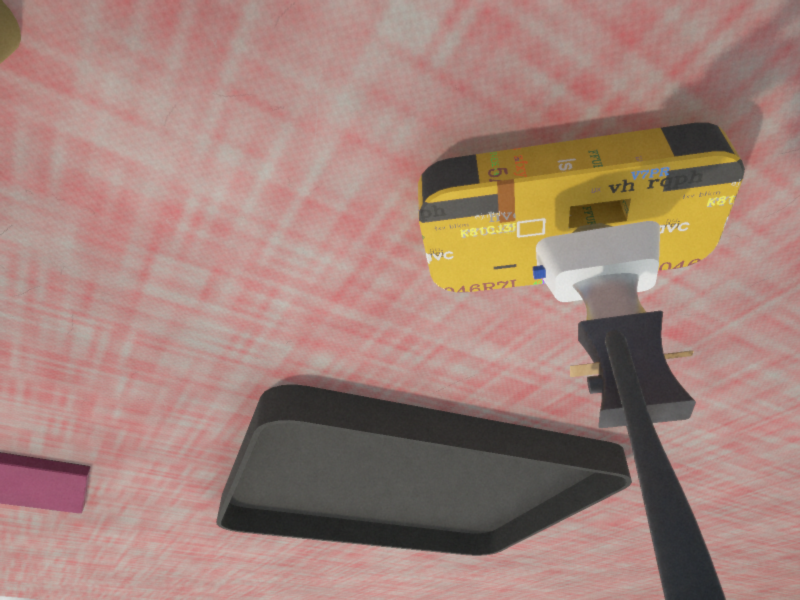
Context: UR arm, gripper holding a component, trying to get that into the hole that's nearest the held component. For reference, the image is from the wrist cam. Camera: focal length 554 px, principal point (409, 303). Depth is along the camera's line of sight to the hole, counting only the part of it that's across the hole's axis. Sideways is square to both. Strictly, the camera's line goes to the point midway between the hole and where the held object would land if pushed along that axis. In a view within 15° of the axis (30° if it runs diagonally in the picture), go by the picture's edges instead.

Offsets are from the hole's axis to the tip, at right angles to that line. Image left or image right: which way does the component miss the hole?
Image left
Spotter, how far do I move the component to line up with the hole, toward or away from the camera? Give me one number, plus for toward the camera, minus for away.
+0.9 mm
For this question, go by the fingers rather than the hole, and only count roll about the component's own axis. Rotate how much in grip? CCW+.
+9°
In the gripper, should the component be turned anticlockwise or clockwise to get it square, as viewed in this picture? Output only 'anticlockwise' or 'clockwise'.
anticlockwise
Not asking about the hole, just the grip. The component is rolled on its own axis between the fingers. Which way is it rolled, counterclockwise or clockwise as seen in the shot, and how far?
Clockwise, 9°
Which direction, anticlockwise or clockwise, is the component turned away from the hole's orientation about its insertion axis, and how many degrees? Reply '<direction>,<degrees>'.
anticlockwise,3
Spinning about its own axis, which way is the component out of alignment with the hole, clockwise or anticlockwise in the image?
It's out anticlockwise.
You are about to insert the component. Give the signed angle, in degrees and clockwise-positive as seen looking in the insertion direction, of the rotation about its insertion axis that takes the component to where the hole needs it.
+3°
